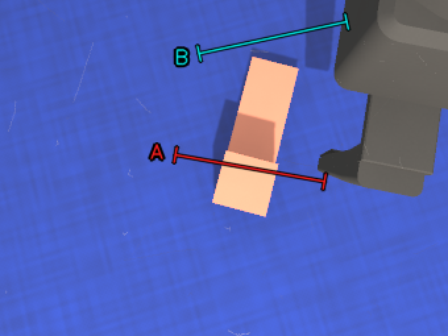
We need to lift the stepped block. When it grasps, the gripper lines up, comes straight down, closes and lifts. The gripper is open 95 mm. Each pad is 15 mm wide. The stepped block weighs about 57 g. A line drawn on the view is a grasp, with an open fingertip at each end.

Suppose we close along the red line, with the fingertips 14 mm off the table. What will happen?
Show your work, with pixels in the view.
Open fingertips: (175, 154) and (324, 181)
Way in: clear.
The fingers overlap it by 31 mm from their tips.
Width at the pads: 31 mm
Once gripped, the pads press on it head-on.
Weight: about 57 g
Center of mass: (250, 159), 4 mm horizontally from the middle of where it's gripped
The pads can hold that.
Answer: It's held firmly, and lifts cleanly.
